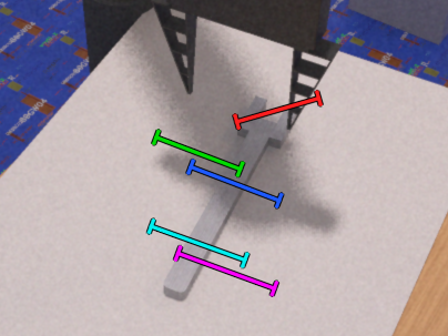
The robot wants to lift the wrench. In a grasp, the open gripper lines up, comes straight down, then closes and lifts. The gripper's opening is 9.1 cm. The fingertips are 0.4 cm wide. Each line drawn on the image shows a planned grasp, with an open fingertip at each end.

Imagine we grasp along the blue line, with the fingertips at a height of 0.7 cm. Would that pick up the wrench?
Yes
